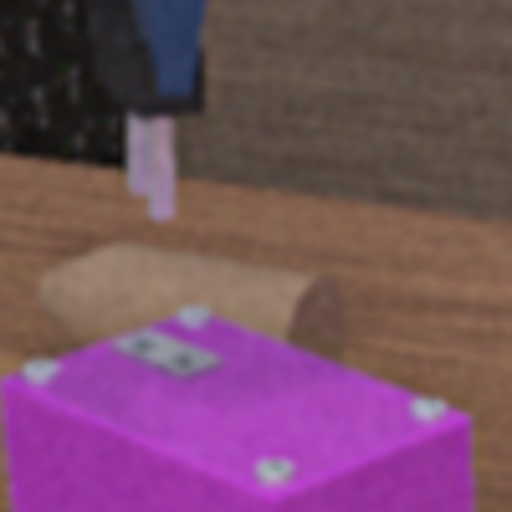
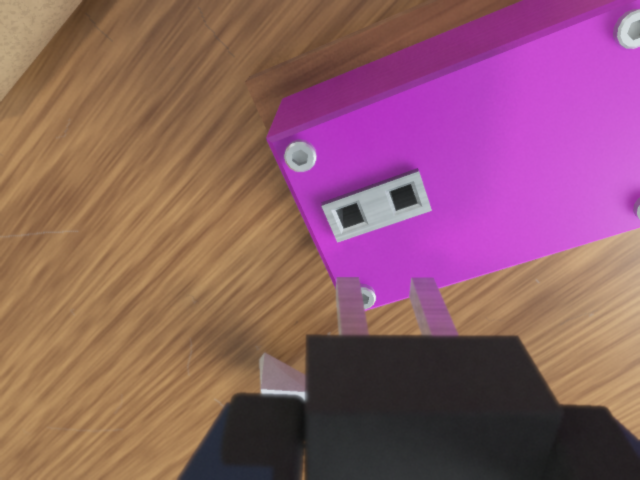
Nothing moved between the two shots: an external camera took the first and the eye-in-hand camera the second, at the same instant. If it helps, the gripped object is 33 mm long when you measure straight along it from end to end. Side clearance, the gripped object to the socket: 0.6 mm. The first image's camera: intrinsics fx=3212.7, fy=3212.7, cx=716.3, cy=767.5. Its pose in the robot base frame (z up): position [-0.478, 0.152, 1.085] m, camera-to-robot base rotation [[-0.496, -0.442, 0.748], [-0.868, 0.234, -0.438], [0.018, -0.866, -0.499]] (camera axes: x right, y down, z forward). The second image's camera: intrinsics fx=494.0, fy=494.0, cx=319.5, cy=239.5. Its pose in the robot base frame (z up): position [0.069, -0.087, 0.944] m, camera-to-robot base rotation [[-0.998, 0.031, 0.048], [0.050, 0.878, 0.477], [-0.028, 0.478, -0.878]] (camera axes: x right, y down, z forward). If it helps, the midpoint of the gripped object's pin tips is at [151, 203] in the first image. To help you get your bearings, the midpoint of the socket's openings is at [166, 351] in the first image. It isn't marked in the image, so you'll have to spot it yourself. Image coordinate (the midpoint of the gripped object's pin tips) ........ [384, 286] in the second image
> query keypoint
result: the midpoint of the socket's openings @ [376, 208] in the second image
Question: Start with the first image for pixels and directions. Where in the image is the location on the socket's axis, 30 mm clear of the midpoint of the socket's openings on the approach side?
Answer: [155, 199]
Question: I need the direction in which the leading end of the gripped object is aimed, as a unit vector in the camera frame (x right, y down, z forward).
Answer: [-0.07, 0.85, 0.52]
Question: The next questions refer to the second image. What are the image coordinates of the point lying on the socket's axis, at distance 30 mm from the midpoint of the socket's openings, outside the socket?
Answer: [390, 287]
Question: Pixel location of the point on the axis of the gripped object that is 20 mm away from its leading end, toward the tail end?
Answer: [405, 371]
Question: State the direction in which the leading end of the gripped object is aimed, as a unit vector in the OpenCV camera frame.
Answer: [-0.02, -0.44, 0.90]
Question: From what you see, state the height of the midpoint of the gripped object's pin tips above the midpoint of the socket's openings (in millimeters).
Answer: 29 mm
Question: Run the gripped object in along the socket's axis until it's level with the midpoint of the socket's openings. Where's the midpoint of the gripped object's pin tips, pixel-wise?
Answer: [372, 210]
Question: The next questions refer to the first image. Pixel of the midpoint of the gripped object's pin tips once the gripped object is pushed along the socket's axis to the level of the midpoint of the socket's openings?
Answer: [162, 349]
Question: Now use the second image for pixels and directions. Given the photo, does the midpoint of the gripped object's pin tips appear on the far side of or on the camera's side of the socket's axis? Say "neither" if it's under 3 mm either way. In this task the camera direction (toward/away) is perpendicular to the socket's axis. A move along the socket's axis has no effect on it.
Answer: neither
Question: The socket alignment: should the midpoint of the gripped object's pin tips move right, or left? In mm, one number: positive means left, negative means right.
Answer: -1
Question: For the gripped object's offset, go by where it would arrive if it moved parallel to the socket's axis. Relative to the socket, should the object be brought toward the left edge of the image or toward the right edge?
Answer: It should be brought toward the right edge.
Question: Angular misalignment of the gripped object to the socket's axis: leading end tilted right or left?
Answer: left
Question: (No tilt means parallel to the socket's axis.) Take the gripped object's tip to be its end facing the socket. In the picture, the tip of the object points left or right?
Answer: left
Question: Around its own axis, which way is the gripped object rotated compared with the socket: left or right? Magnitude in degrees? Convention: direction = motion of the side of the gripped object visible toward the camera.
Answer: right, 23°
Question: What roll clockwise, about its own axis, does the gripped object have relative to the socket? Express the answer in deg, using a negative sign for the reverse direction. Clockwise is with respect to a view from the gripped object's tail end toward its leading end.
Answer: +23
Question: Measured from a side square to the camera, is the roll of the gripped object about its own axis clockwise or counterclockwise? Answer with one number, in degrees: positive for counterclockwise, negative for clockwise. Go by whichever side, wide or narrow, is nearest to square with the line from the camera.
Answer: -16
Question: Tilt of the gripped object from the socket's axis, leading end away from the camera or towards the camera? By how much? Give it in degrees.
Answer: away, 2°
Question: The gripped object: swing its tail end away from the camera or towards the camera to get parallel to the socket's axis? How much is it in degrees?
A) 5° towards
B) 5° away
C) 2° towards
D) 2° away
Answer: D
